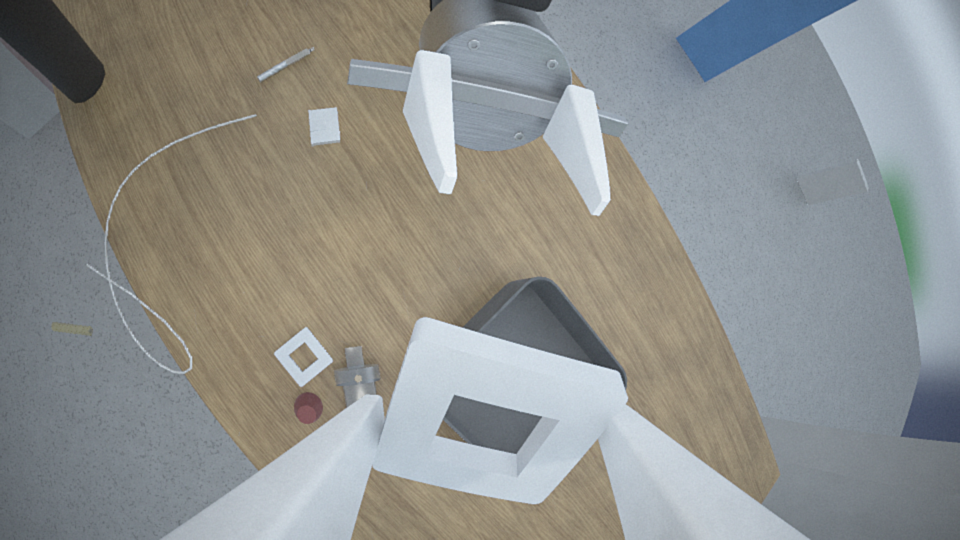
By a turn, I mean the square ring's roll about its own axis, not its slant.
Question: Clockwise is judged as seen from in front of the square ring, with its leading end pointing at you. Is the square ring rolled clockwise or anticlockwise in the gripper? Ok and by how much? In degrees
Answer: anticlockwise, 20°
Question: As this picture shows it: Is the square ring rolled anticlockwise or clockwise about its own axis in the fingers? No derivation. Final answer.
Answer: clockwise
